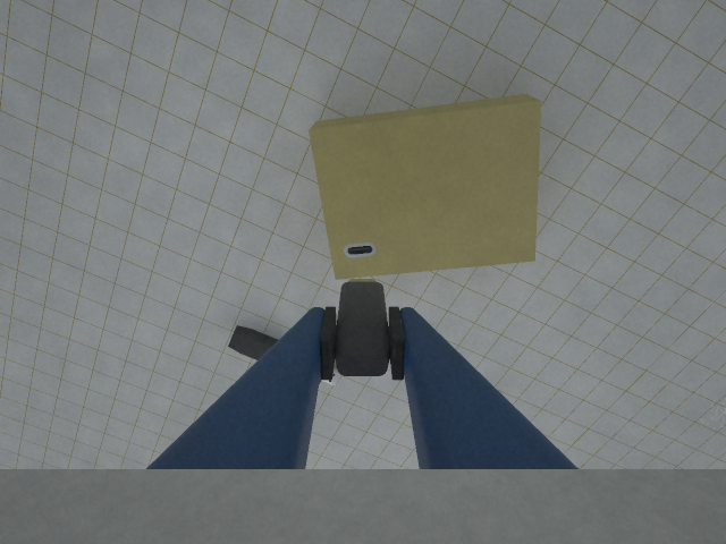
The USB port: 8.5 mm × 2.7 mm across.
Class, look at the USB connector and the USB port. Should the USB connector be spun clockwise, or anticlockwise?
anticlockwise
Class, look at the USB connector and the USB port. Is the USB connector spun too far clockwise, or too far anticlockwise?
clockwise
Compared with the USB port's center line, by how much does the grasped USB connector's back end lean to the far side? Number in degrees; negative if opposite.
-9
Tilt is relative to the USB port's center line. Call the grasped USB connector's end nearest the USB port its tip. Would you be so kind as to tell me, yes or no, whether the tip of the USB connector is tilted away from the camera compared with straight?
Yes
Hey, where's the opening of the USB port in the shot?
x=359, y=250
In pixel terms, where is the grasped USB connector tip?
x=362, y=282
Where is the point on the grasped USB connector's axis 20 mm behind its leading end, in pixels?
x=362, y=308
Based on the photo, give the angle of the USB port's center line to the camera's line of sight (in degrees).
25
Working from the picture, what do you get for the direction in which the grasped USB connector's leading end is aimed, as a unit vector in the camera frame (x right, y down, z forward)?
[0.00, -0.33, 0.94]
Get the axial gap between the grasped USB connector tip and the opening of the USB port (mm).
22.7
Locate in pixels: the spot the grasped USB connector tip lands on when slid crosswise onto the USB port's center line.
x=355, y=282
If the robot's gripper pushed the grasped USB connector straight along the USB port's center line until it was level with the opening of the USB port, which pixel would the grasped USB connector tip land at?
x=365, y=250
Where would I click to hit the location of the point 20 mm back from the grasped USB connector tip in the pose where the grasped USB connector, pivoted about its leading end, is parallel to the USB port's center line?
x=358, y=319
